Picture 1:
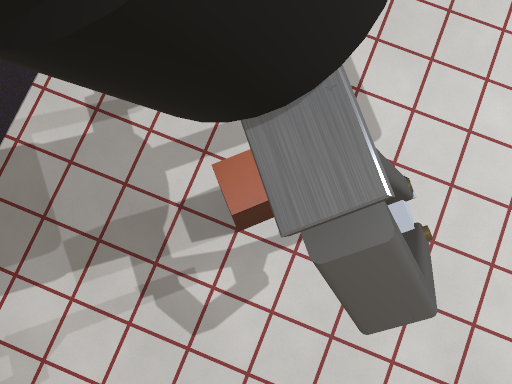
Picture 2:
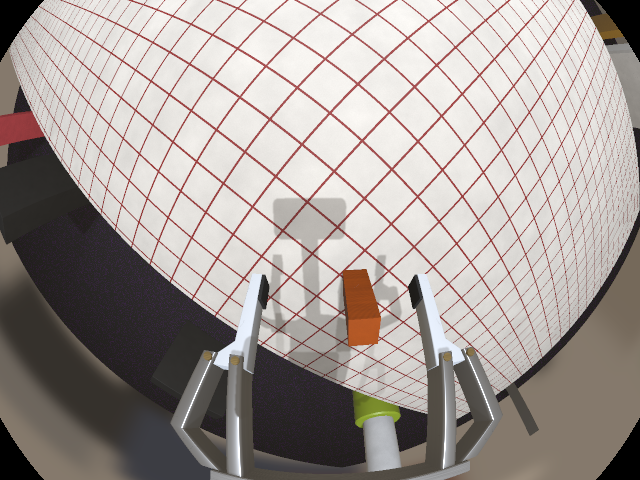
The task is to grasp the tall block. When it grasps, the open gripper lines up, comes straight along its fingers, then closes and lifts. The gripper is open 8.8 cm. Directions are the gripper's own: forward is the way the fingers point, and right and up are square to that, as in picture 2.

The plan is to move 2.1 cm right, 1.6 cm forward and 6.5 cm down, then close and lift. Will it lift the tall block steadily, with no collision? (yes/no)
yes

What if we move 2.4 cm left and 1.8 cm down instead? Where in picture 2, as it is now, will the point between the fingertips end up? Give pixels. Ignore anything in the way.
(303, 295)

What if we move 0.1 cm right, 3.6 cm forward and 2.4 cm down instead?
(338, 258)

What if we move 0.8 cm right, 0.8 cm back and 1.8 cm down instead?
(351, 306)

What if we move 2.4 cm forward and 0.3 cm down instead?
(339, 254)

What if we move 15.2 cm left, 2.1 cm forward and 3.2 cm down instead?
(167, 272)

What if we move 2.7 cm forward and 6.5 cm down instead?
(335, 293)

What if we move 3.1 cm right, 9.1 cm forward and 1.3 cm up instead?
(373, 179)

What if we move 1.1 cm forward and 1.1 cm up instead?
(341, 255)
